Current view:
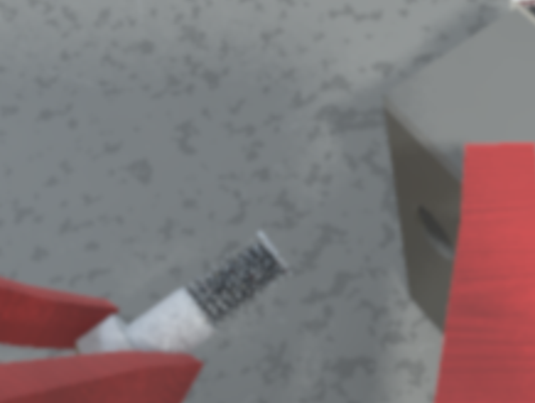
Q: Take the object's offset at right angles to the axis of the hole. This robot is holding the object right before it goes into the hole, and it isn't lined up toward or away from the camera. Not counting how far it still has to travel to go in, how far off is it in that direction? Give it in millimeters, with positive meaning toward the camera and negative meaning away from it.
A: -6.5 mm

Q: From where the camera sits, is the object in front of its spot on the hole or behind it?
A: behind

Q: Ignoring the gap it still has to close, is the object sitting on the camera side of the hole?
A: No

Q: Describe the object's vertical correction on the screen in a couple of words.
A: Move it down

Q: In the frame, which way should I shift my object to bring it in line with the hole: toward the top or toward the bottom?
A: bottom

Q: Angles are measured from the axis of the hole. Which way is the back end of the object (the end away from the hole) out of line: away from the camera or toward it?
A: Away from the camera

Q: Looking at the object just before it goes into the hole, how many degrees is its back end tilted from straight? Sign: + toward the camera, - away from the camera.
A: -7°
